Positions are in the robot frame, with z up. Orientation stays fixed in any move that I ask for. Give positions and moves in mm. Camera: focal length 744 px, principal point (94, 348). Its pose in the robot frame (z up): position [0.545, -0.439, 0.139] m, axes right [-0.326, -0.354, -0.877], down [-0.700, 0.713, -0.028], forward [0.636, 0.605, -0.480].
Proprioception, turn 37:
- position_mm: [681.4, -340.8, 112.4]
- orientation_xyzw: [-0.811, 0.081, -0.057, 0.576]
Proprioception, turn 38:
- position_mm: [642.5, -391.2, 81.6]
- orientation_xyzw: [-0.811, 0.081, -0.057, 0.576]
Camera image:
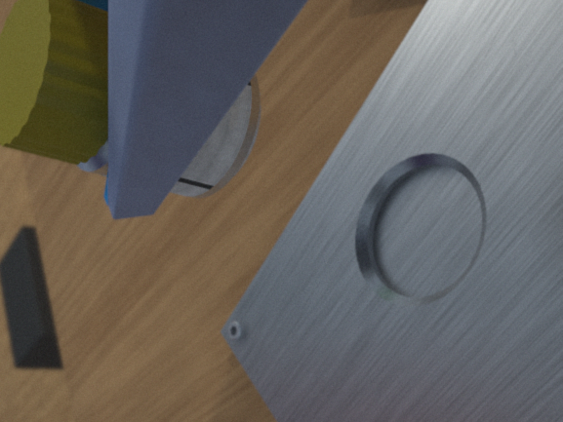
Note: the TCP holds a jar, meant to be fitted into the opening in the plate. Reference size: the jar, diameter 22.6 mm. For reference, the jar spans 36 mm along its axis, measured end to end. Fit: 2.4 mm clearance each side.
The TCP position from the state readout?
[642.5, -391.2, 81.6]

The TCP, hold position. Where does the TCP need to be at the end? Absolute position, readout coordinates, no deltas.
[642.5, -391.2, 81.6]

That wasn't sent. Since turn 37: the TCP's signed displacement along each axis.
[-38.9, -50.4, -30.8]
